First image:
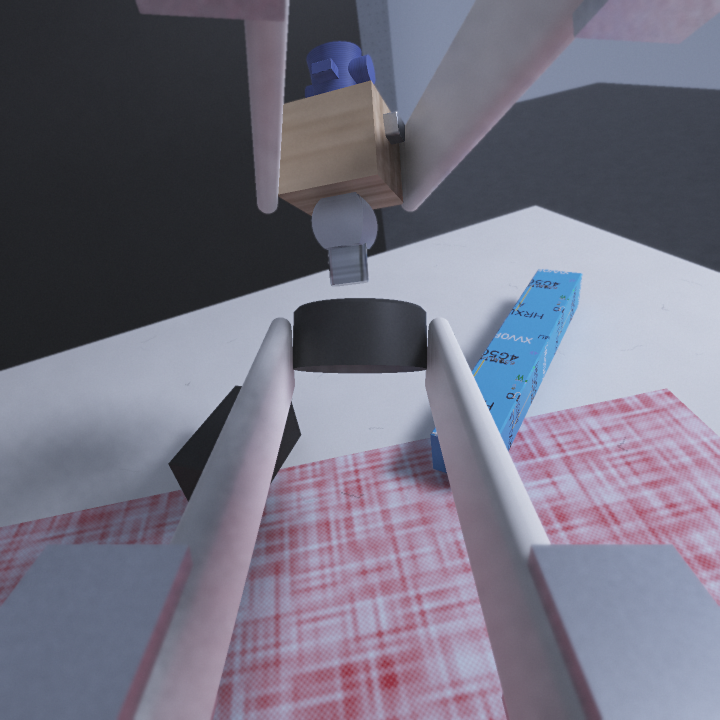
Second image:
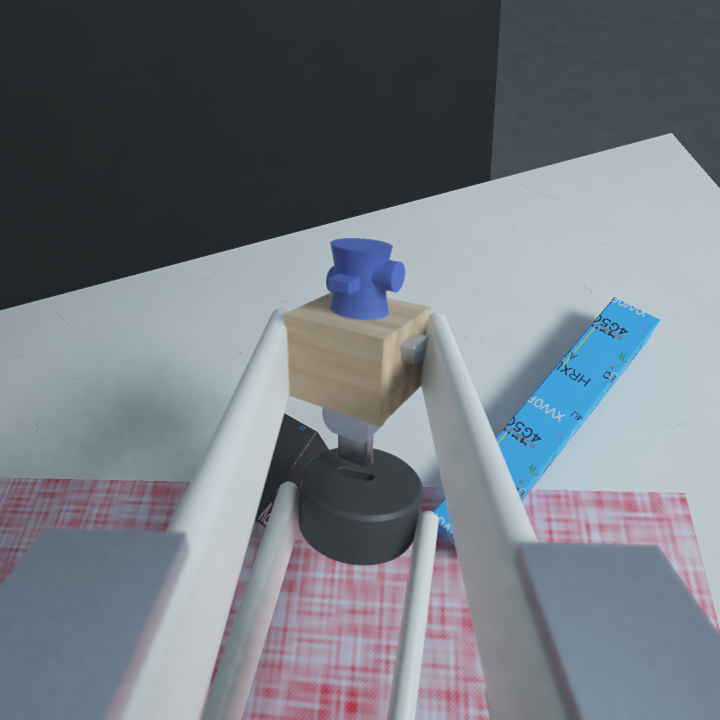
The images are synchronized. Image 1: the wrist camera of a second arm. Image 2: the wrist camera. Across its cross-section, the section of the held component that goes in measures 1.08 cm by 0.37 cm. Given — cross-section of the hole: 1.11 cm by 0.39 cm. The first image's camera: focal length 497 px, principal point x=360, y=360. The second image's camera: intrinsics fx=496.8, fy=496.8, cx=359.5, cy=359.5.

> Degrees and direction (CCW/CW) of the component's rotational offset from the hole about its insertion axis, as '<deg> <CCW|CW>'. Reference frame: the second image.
19.9 CW

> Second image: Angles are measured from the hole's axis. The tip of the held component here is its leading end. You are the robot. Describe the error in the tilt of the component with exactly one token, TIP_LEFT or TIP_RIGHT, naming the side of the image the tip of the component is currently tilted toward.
TIP_RIGHT

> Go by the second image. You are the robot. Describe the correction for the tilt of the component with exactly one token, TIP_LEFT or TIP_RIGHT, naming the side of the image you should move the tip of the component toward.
TIP_LEFT

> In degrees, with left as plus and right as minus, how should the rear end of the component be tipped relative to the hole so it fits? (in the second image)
-4.5°

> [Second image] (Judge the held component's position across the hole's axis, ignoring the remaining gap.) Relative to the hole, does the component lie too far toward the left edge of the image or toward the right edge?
It lies too far toward the left edge.

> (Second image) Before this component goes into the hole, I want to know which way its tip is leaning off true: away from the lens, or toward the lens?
Away from the lens

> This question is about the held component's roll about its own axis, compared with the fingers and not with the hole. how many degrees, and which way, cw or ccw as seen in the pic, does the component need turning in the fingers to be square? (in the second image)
30.2° ccw

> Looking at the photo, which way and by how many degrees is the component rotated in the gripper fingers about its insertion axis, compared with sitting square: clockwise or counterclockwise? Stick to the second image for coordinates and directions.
clockwise, 30.2°

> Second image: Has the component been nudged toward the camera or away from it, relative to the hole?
Toward it

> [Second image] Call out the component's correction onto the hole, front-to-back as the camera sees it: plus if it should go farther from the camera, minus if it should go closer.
+3.0 mm
